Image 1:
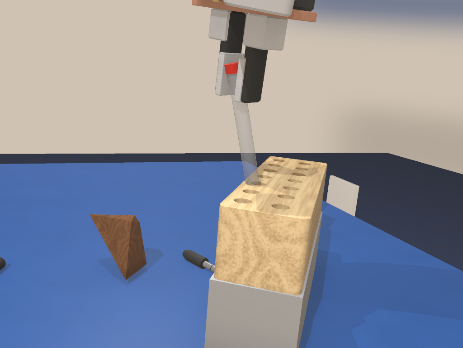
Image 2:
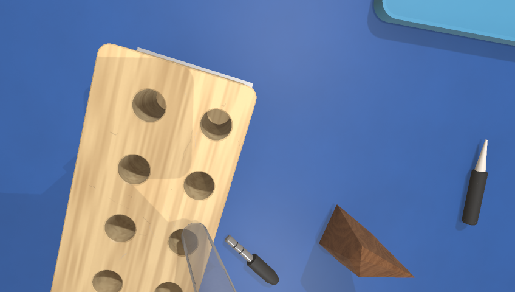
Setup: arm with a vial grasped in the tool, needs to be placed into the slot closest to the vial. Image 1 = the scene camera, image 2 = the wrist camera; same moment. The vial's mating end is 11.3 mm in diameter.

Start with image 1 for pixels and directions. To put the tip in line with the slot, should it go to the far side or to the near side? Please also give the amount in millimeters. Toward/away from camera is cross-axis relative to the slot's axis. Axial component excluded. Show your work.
Image 1: tip at [252, 182], slot at [258, 183]
Image 2: tip at [194, 234], slot at [183, 242]
Let g be the gap along the axis, d the offset away from image 1's camera, and s the offset to the right in image 1
s ≈ -4.7 mm
In image 1 it looks 0.1 mm out along the axis: 0.97 g + 0.25 d = 0.1
In image 2 it looks -4.2 mm out along the axis: 0.52 g + 0.84 d + 0.14 s = -4.2
Solving: g = 1.4 mm, d = -5.1 mm
So: Far side, 5.1 mm
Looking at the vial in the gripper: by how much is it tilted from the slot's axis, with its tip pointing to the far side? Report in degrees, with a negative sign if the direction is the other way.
6
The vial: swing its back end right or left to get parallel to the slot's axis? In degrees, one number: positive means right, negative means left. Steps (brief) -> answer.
Tip at [252, 182]
50 mm back along its center line: [242, 121]
If it were straight, that would be at [258, 120]
The difference has a component of 15.2 px left
At about 1.29 px/mm, that's 15.2 / 1.29 = 11.8 mm
Its back end leans asin(11.8 / 50) = 14° that way, so its tip points right
So: 14
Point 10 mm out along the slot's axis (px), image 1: [259, 171]
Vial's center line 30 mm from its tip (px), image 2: [207, 270]
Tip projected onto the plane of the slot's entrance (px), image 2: [194, 232]
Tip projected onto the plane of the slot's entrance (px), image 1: [252, 184]
